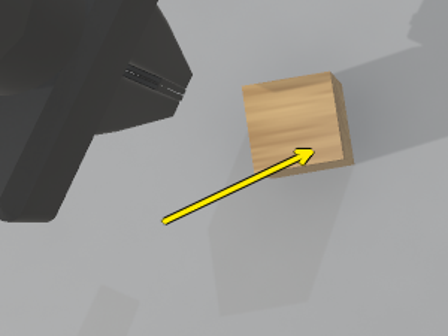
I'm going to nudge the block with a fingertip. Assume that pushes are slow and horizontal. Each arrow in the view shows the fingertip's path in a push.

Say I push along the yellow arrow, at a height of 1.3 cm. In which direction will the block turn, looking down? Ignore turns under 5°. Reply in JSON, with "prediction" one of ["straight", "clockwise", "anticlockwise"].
{"prediction": "anticlockwise"}

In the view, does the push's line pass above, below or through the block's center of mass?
Below it

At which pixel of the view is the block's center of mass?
[300, 126]

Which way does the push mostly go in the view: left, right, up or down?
right
